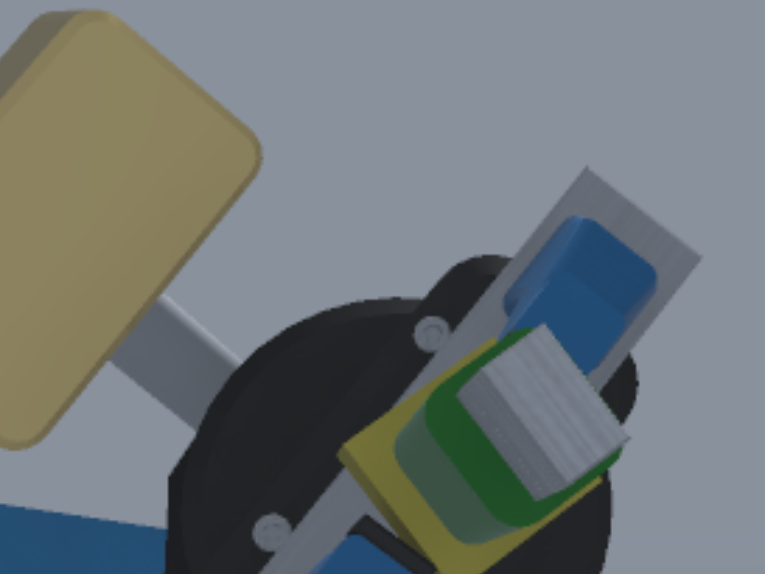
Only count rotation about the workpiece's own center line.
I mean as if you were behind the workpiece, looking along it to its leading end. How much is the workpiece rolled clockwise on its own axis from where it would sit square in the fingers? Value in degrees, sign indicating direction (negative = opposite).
-15

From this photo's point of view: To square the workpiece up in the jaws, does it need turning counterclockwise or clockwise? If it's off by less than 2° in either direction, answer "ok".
Counterclockwise

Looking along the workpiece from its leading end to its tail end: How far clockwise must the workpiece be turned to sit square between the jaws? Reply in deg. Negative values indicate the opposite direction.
-15
